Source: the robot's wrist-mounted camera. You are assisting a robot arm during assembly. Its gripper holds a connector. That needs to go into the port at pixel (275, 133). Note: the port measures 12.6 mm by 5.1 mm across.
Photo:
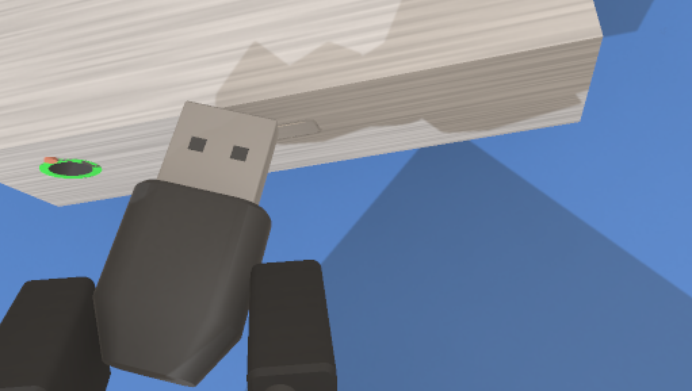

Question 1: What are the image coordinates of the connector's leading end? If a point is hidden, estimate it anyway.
(232, 118)
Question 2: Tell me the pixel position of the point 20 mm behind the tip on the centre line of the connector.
(184, 267)
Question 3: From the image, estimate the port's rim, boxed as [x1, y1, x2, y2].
[229, 119, 320, 145]
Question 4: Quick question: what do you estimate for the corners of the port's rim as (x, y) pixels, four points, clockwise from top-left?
(229, 134), (311, 119), (320, 131), (241, 145)
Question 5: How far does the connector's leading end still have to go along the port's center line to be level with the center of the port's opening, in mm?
3 mm
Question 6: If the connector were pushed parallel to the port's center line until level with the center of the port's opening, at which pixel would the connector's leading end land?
(231, 95)
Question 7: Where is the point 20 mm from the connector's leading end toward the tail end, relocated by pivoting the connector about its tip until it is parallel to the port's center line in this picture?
(239, 275)
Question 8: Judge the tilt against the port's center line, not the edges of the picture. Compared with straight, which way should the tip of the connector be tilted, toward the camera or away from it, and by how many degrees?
Toward the camera, 6°
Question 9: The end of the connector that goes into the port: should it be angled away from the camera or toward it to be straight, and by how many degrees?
Toward the camera, 6°
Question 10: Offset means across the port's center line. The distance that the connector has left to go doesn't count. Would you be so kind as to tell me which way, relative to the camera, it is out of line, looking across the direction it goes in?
Toward the camera
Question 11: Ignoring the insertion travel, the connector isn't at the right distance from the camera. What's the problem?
It's too close to the camera.
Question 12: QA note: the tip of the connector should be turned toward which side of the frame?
Left
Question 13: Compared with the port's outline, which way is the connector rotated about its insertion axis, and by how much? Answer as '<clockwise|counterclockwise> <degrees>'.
clockwise 16
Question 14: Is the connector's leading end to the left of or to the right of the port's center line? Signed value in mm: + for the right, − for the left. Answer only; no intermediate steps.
-6
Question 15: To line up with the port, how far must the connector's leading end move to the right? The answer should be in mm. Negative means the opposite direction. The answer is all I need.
6
